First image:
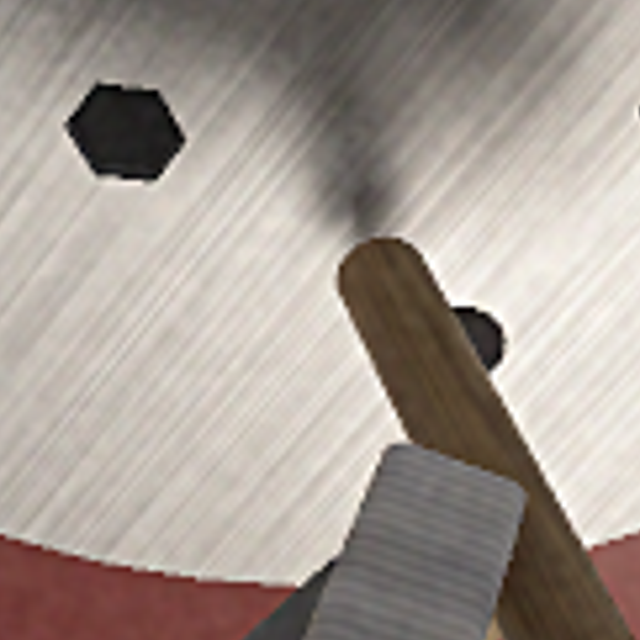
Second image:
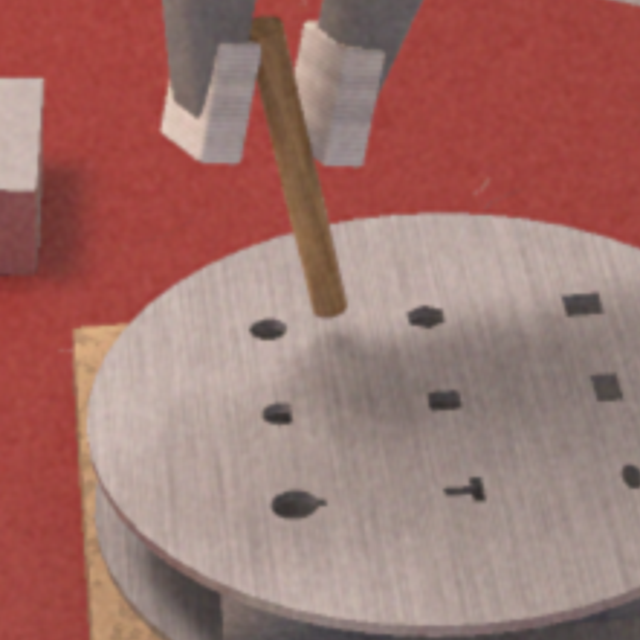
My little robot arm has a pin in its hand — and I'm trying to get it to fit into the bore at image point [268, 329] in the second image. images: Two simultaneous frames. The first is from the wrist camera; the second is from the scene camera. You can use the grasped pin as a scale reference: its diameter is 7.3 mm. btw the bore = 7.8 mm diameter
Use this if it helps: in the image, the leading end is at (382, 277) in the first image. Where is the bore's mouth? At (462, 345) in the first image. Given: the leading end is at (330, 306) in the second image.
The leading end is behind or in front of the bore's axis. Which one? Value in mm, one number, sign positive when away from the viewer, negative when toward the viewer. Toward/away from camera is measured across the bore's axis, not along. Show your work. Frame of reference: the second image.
The second image: leading end at (330, 306), bore at (268, 329)
The first image: leading end at (382, 277), bore at (462, 345)
Let g be the gap along the axis, d the offset away from the second image's camera, and s the offset to the right in the second image
s ≈ 12.6 mm
In the second image it looks 3.9 mm out along the axis: 0.83 g + 0.56 d - 0.01 s = 3.9
In the first image it looks -4.8 mm across the axis (right is positive): -0.81 d - 0.59 s = -4.8
Solving: g = 7.0 mm, d = -3.3 mm
Answer: -3.3
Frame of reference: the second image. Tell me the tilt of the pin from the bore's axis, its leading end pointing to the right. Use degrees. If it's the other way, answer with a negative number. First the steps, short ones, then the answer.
Leading end at (330, 306)
50 mm back along its center line: (281, 103)
If it were straight, that would be at (322, 89)
The difference has a component of 41.4 px to the left
At about 5.23 px/mm, that's 41.4 / 5.23 = 7.9 mm
Its rear end leans asin(7.9 / 50) = 9° that way, so its leading end points to the right
Answer: 9
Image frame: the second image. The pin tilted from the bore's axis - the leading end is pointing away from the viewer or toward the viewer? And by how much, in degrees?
Away, 4°
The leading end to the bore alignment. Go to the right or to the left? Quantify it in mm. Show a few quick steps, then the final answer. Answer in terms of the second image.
Leading end at (330, 306), bore at (268, 329)
Gap along the axis ≈ 7.0 mm
Pushed straight in, it lands at (331, 335)
Its miss has a component of 62.3 px to the right
Scale that way ≈ 4.95 px/mm
Offset = 62.3 / 4.95 = 12.6 mm
Answer: Left, 12.6 mm
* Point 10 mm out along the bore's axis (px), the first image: (478, 406)
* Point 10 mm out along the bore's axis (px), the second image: (266, 288)
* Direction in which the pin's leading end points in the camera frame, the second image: [0.18, 0.74, 0.64]
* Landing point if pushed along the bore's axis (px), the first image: (374, 236)
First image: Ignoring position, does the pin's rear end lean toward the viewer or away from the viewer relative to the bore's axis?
Away
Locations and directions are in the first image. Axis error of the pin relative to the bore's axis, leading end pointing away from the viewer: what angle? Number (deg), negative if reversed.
-5
